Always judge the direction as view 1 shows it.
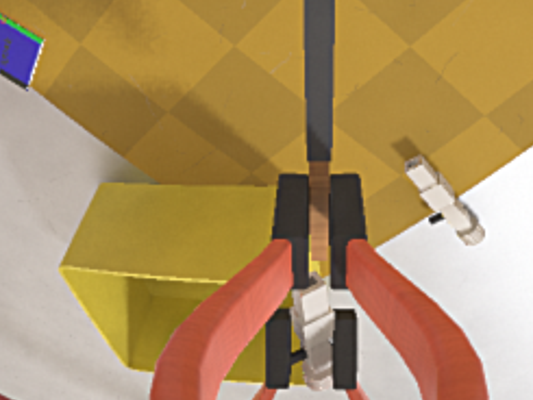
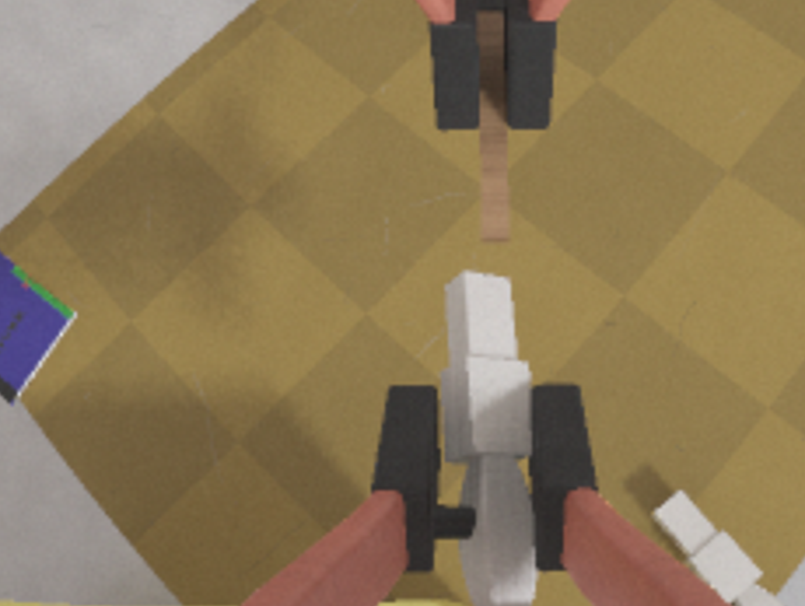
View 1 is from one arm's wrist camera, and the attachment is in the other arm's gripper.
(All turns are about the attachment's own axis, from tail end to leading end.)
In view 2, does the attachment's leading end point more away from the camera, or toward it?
away

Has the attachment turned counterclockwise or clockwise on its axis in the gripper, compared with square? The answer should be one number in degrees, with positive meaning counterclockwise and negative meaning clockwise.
30

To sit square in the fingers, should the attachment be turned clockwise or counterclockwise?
clockwise

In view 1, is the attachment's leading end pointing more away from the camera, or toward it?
toward
